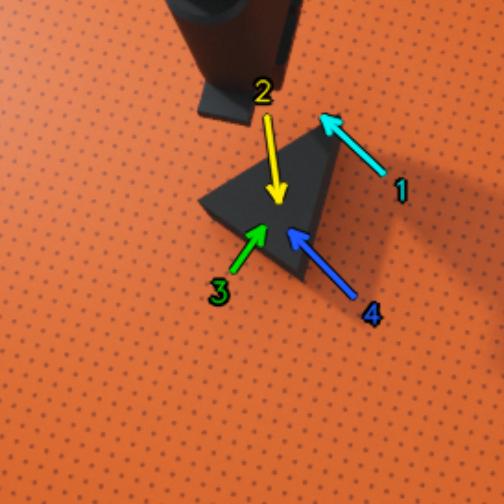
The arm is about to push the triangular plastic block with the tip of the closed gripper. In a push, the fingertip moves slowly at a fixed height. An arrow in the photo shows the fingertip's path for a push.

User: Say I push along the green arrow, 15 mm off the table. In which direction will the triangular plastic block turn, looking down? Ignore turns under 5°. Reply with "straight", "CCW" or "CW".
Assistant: straight
